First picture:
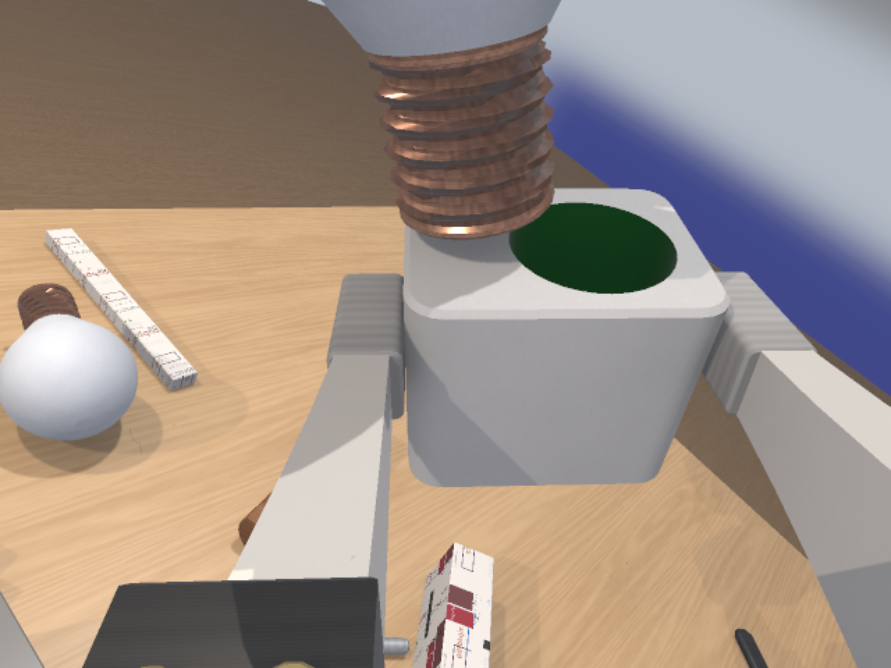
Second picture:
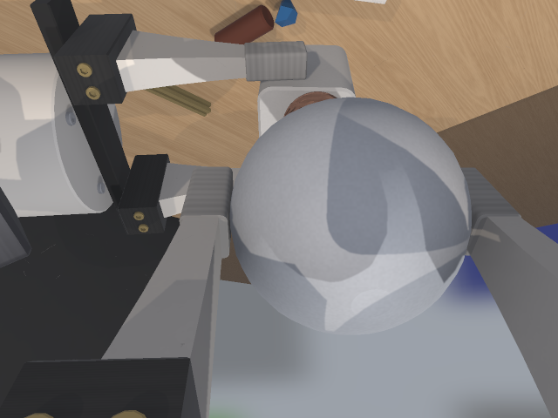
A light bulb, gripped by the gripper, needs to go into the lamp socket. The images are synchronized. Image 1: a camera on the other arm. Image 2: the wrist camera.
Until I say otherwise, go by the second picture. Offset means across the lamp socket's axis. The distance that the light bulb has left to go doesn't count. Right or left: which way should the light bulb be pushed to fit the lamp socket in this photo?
It should be pushed to the left.
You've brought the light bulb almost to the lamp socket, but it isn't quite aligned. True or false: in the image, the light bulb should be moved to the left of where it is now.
True
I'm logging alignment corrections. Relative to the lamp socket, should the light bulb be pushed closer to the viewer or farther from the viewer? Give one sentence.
It should be pushed farther from the viewer.
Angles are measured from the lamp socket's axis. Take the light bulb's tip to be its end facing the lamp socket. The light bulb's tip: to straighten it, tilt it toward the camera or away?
Toward, by 9°.
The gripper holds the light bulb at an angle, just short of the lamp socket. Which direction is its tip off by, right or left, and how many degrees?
Left, 6 degrees
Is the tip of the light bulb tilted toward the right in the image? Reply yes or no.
no
